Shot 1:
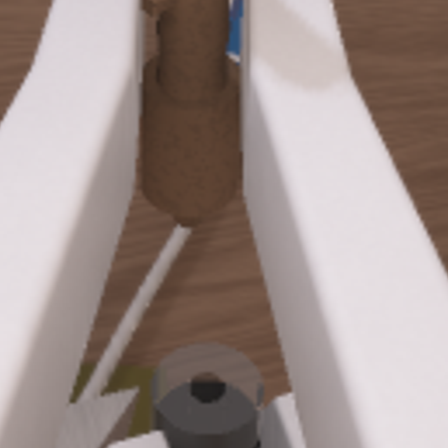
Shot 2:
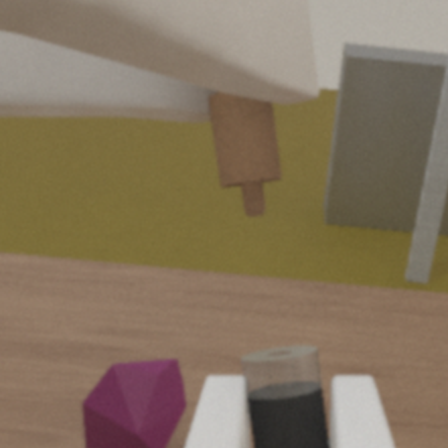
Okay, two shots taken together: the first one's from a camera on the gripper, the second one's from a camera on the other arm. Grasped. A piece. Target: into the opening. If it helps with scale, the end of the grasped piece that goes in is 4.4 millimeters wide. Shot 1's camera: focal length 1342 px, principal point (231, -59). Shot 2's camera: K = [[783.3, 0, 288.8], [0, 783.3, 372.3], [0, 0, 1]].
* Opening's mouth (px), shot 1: (207, 387)
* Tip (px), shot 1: (188, 219)
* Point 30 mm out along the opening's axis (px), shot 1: (214, 230)
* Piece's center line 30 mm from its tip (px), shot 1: (193, 34)
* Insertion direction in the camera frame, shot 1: [-0.04, 0.84, 0.54]
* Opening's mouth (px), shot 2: (279, 353)
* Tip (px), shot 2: (256, 216)
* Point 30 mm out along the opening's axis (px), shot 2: (258, 201)
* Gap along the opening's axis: 27.4 mm
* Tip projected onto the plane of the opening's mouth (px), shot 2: (274, 349)
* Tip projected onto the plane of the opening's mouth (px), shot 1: (184, 361)

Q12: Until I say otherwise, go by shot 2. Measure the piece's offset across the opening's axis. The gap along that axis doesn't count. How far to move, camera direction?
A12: 5.4 mm toward the camera.

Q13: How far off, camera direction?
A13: 5.4 mm too far from the camera.
